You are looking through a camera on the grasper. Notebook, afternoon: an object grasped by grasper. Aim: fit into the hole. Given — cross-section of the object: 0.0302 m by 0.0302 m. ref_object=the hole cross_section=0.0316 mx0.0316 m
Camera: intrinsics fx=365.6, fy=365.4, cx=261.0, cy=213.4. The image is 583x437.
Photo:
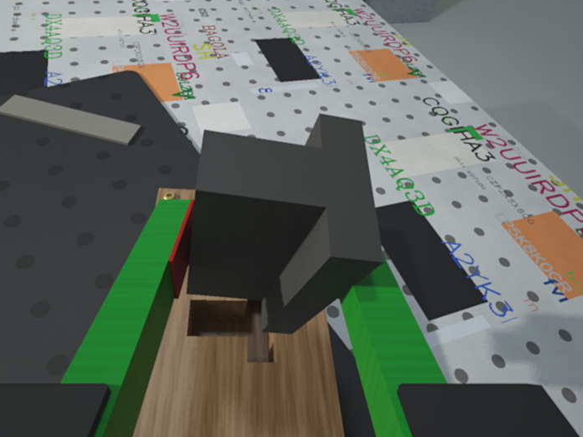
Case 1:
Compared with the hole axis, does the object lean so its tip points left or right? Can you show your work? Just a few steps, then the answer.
Tip at x=241, y=277
50 mm back along its center line: x=285, y=180
If it were straight, that would be at x=259, y=146
The difference has a component of 28.6 px right
At about 5.5 px/mm, that's 28.6 / 5.5 = 5.2 mm
Its tail end leans asin(5.2 / 50) = 6° that way, so its tip points left
Answer: Left
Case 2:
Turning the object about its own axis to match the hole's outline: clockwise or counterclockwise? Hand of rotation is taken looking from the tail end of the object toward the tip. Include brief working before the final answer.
Across its tip, its midline runs from x=189, y=272 to x=291, y=282
Matched to the hole, that would run from x=188, y=274 to x=291, y=280
So it's rolled about 2° clockwise
Answer: Counterclockwise
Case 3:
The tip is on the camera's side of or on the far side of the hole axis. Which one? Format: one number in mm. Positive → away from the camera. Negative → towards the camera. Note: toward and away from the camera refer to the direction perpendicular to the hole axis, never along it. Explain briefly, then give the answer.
Tip at x=241, y=277, hole at x=231, y=318
Gap along the axis ≈ 34.4 mm
Pushed straight in, it lands at x=234, y=323
Its miss has a component of 5.2 px towards the camera
Scale that way ≈ 2.63 px/mm
Offset = 5.2 / 2.63 = 2.0 mm
Answer: -2.0
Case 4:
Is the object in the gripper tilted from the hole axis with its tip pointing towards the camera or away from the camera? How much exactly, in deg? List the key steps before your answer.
If it were straight, the object would be seen about 29° from end-on
It's seen about 22° from end-on
Its tail end leans 29 - 22 = 7° towards the camera, so its tip points away from the camera
Answer: 7 deg away
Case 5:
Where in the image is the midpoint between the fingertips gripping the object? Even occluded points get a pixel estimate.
x=257, y=216
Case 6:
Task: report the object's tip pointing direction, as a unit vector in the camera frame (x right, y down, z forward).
[-0.20, 0.49, 0.85]
